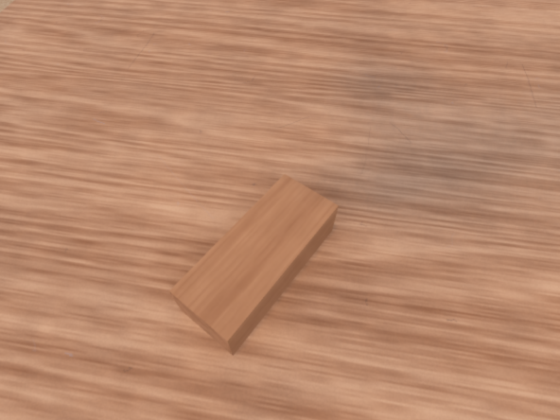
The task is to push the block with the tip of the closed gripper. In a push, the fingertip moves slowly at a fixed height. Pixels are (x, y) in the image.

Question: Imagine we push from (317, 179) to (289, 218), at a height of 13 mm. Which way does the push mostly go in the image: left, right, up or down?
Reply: down

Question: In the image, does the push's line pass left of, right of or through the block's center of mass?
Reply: Through it

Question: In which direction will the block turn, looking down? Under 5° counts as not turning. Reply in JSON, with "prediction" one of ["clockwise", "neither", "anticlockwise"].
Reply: {"prediction": "neither"}
